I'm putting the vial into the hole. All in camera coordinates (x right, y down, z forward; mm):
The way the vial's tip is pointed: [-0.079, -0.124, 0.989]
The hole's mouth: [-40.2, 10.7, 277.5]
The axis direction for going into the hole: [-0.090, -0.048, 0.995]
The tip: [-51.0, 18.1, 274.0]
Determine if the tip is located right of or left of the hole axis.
left
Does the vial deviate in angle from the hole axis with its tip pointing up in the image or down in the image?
up
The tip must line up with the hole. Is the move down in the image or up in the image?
up
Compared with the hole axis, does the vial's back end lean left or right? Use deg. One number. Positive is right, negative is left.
-1
